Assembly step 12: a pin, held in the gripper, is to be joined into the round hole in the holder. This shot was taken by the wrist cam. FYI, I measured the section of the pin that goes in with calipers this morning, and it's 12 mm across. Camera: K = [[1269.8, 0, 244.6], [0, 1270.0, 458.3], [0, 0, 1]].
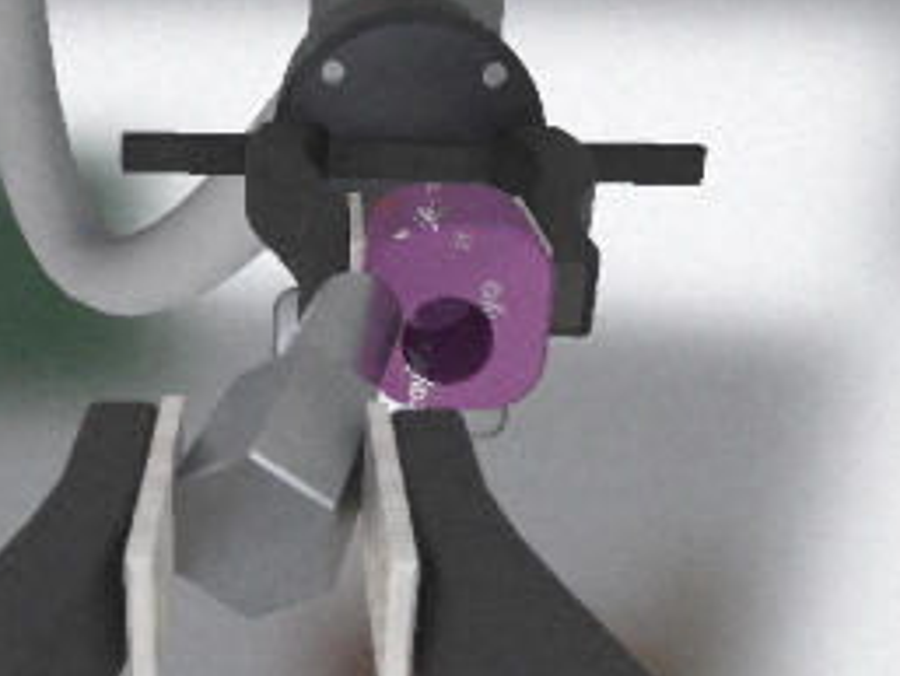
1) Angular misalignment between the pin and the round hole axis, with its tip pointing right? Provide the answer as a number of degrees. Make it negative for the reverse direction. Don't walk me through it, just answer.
11
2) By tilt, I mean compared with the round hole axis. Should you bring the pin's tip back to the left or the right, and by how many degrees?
The left, 11°
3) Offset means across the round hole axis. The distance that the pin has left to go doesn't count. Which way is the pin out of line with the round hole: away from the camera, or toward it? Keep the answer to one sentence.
It is out of line toward the camera.
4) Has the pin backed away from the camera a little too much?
No
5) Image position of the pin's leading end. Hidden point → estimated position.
(357, 313)
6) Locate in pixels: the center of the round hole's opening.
(447, 341)
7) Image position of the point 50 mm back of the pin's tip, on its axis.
(274, 487)
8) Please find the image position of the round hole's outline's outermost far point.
(454, 383)
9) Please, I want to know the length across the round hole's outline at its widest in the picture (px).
94 px
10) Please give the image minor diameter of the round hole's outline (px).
87 px
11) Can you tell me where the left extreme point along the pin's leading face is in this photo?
(321, 317)
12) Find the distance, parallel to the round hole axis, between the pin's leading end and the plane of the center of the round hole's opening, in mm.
3.7 mm
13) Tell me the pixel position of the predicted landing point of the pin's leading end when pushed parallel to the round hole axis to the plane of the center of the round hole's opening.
(357, 304)
